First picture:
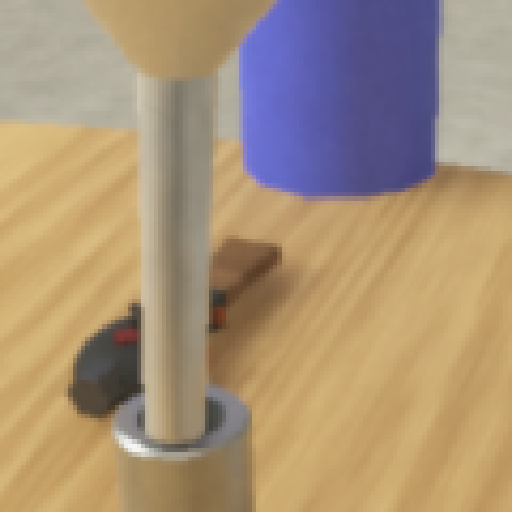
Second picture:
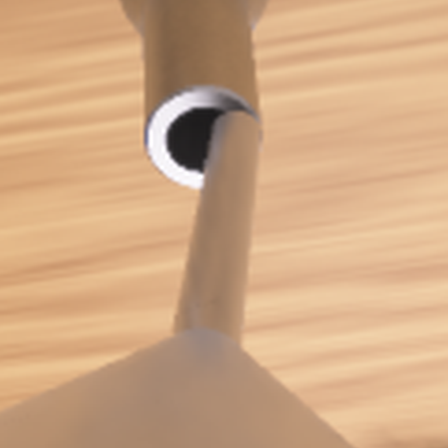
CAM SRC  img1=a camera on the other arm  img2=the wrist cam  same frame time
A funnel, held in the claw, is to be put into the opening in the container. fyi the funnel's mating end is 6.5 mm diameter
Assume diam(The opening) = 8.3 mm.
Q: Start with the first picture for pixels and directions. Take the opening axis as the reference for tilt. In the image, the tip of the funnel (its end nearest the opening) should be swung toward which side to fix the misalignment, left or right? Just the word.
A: right

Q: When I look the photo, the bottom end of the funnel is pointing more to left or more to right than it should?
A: left

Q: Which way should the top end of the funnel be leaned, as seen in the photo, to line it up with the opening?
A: Left

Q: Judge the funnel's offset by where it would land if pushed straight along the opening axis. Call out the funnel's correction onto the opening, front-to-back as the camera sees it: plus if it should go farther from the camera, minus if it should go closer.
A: +3.8 mm

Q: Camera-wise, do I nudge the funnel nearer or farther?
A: farther

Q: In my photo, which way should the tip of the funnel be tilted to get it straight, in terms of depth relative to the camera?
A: Away from the camera

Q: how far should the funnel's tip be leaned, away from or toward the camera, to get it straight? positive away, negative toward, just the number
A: +7°

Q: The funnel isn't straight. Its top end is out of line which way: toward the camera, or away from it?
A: away

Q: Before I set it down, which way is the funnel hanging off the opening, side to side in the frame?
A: Left
